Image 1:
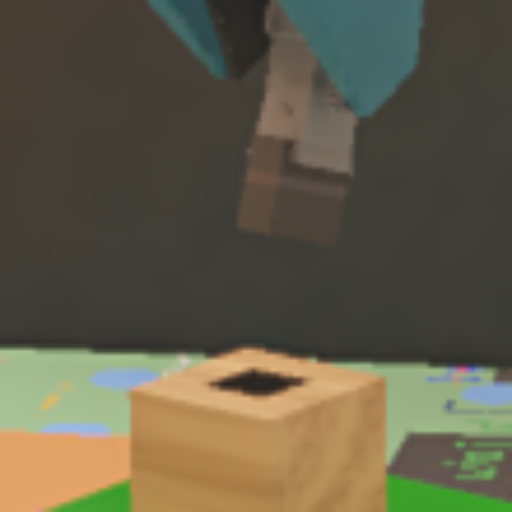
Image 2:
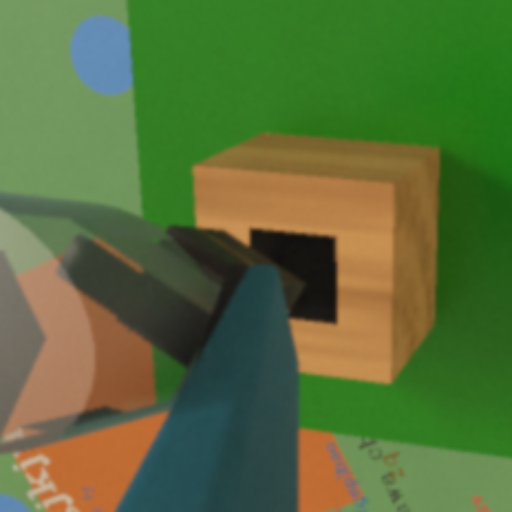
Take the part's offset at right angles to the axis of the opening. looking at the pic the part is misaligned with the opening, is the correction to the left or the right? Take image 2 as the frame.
to the left
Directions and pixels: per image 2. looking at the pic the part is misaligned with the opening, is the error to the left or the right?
to the right
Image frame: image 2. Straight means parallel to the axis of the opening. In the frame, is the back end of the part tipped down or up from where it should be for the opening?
up
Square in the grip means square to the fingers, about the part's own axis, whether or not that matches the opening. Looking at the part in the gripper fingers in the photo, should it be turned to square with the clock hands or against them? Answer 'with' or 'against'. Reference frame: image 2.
against
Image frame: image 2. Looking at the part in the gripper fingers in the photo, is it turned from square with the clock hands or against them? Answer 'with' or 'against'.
with
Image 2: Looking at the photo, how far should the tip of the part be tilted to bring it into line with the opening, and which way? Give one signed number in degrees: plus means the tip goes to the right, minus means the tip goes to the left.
2°
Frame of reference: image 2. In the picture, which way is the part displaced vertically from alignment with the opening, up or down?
Up
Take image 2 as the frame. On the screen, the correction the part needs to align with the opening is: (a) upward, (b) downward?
(b) downward
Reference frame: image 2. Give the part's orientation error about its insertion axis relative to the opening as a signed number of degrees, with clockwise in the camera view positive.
26°
